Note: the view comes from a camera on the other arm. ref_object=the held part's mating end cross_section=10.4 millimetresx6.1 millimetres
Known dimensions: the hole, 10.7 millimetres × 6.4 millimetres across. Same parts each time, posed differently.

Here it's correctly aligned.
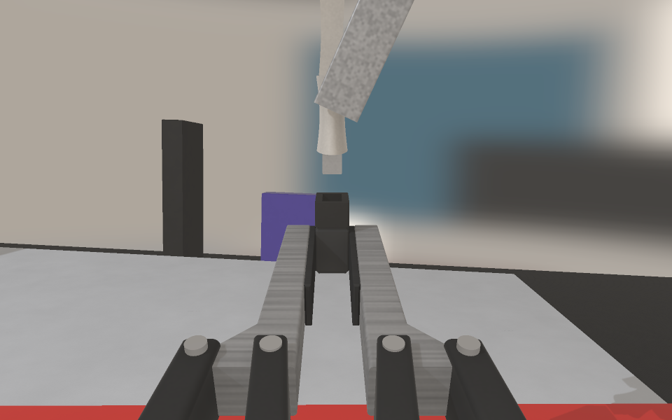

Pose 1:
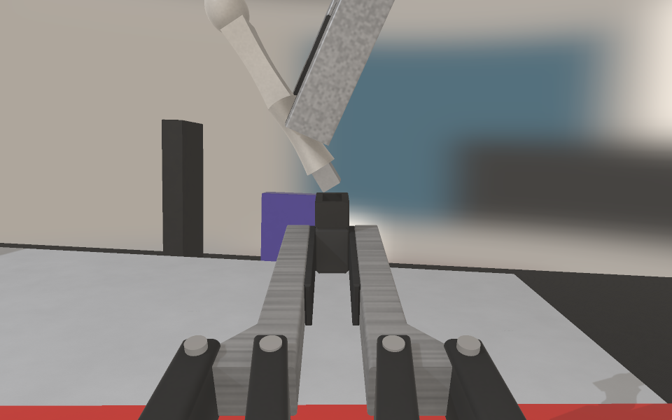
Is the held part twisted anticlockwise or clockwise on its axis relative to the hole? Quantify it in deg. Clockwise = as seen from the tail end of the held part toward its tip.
Clockwise, 1 deg

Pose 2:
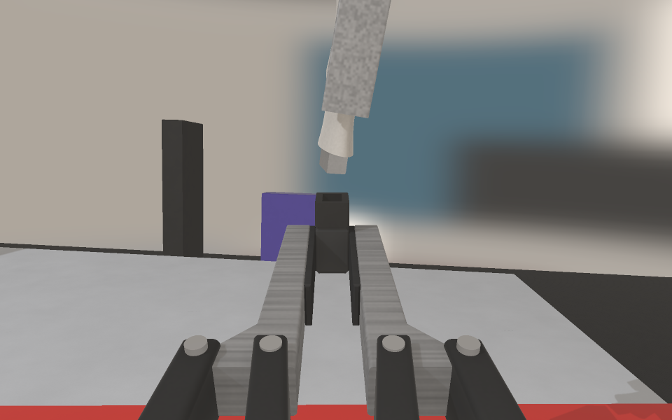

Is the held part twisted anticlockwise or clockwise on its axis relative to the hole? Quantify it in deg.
Anticlockwise, 15 deg

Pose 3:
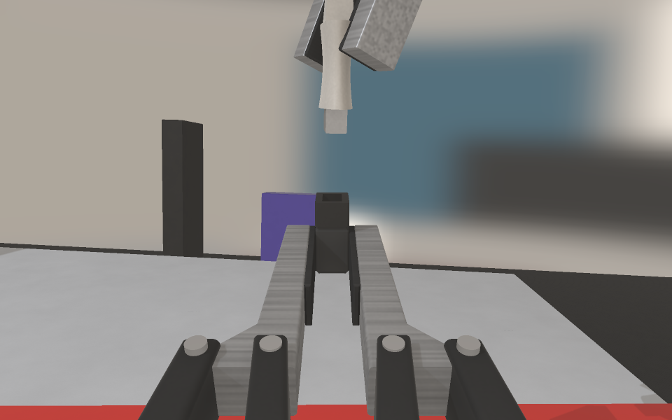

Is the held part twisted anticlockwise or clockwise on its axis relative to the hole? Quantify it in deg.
Anticlockwise, 4 deg

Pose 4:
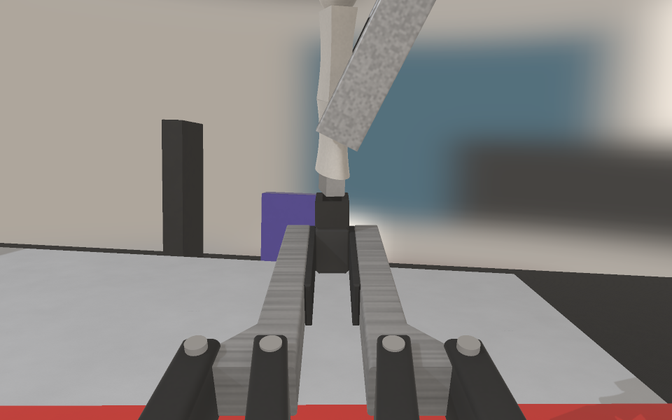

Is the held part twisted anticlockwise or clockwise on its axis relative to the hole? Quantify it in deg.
Anticlockwise, 15 deg

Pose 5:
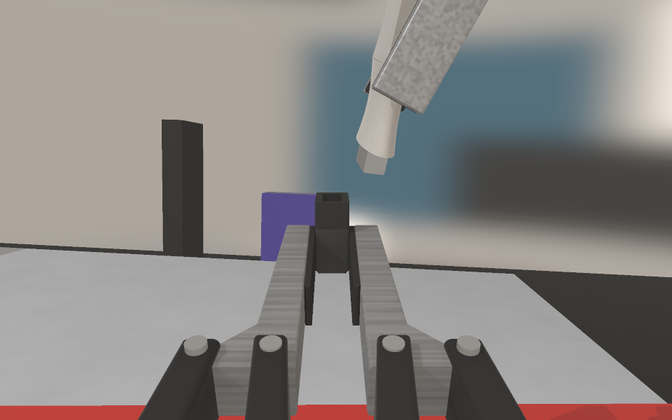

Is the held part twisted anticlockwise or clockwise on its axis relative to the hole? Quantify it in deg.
Anticlockwise, 9 deg

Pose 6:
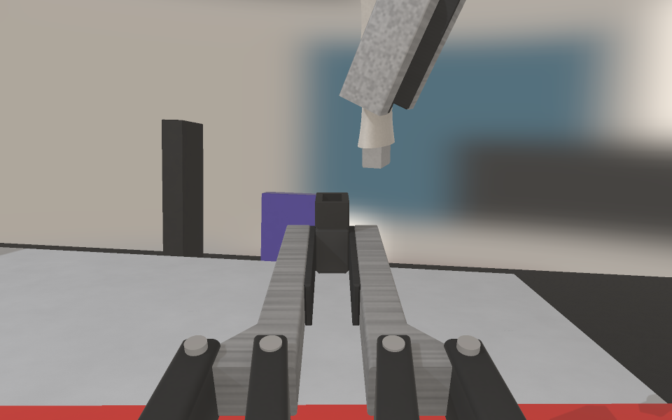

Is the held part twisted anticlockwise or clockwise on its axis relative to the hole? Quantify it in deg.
Clockwise, 22 deg
